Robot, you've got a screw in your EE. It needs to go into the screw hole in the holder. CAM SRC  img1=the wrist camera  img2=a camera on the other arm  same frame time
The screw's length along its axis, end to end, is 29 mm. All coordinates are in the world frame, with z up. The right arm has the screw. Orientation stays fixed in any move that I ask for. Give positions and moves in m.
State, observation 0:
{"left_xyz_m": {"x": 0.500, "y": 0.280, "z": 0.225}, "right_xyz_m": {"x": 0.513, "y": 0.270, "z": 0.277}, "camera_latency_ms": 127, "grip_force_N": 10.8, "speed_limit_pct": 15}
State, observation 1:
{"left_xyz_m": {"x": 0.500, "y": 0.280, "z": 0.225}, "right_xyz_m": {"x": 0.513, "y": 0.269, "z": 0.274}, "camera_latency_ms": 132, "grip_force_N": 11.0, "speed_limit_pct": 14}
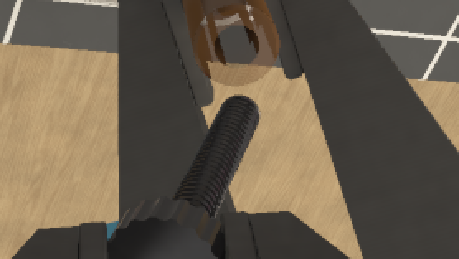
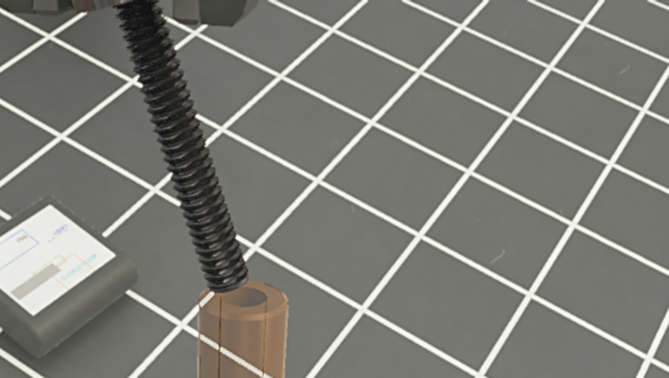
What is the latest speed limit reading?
14%
